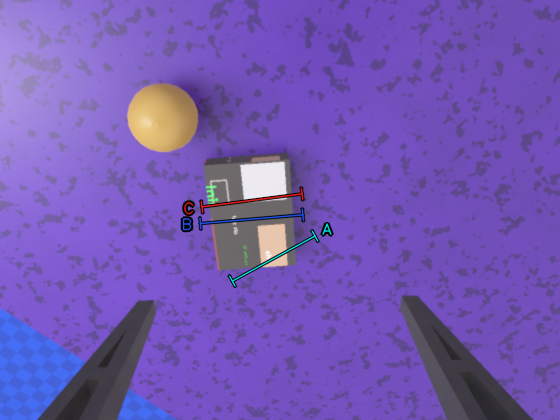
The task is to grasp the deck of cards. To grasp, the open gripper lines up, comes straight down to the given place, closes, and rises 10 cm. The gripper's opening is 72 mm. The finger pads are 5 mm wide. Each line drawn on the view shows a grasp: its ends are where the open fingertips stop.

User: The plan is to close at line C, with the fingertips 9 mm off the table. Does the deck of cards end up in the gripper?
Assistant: Yes
